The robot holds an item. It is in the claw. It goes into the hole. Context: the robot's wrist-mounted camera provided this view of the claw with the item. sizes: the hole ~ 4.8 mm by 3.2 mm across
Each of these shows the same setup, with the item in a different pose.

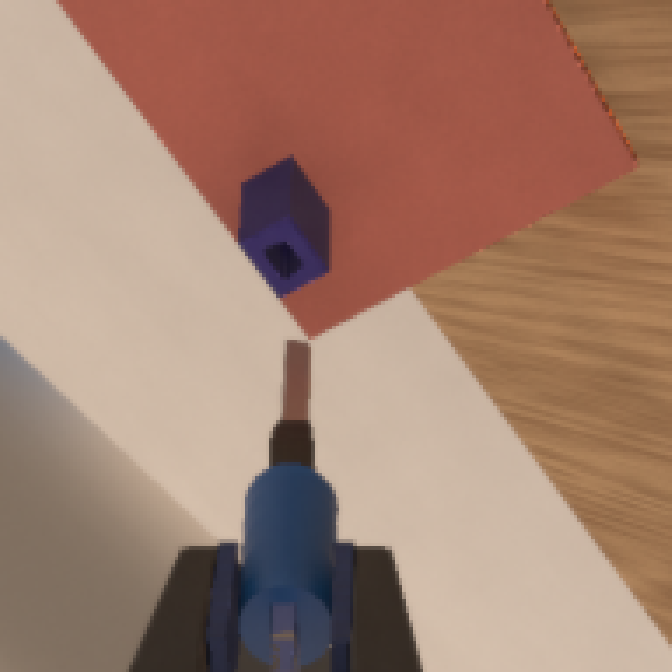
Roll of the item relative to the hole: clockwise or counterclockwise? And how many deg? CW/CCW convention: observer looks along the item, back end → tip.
clockwise, 29°
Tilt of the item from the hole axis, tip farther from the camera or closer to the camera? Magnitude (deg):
closer, 3°
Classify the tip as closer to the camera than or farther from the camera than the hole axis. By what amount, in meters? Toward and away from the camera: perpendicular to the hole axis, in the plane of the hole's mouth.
farther, 0.0028 m
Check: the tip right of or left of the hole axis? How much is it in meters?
right, 0.0019 m
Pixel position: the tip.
(298, 354)
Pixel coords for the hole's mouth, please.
(284, 259)

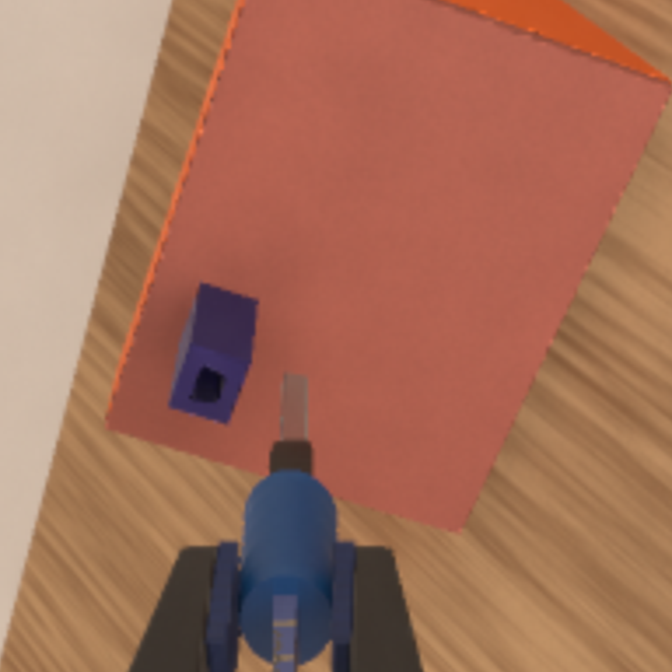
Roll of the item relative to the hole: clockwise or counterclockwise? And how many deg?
counterclockwise, 20°
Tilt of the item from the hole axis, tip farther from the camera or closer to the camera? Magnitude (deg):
0°
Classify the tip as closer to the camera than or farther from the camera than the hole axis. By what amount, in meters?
closer, 0.0023 m
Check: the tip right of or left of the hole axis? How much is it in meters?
right, 0.0098 m
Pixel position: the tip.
(296, 388)
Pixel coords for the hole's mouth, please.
(209, 386)

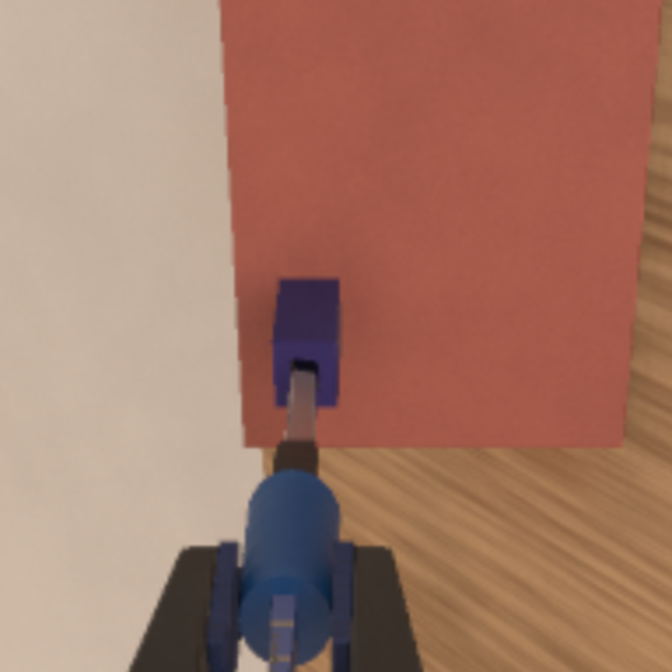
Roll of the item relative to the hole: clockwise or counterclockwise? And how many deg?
0°
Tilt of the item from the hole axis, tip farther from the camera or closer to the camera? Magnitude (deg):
0°
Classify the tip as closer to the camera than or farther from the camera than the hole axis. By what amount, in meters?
0.0000 m
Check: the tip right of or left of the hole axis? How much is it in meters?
0.0000 m
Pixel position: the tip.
(304, 386)
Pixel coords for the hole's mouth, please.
(305, 376)

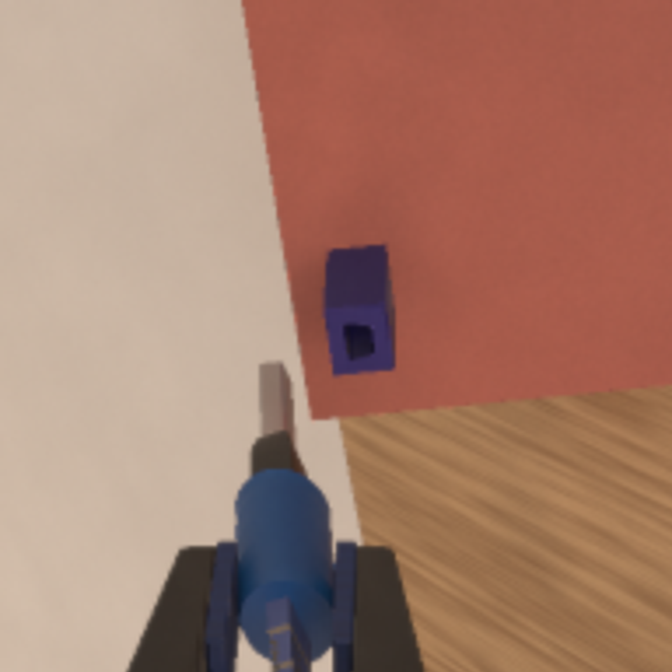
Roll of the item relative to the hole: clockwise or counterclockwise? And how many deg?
counterclockwise, 12°
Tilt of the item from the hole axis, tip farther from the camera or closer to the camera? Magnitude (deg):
closer, 2°
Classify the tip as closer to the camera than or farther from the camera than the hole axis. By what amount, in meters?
farther, 0.0011 m
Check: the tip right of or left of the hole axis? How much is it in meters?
left, 0.0092 m
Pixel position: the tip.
(275, 375)
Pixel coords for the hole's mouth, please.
(359, 341)

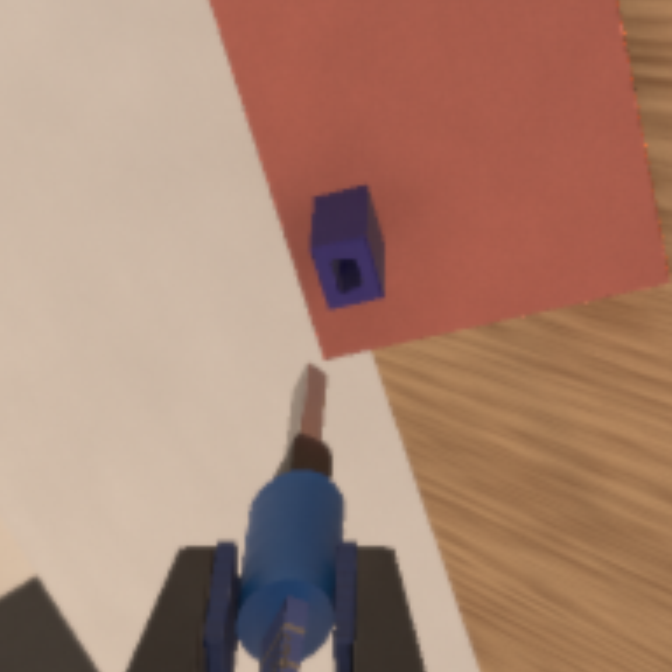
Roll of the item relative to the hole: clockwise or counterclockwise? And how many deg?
clockwise, 40°
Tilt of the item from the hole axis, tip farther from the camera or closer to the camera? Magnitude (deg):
closer, 1°
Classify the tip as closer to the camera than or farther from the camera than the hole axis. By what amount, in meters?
farther, 0.0011 m
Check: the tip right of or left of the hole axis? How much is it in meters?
left, 0.0035 m
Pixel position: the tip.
(311, 380)
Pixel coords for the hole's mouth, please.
(347, 275)
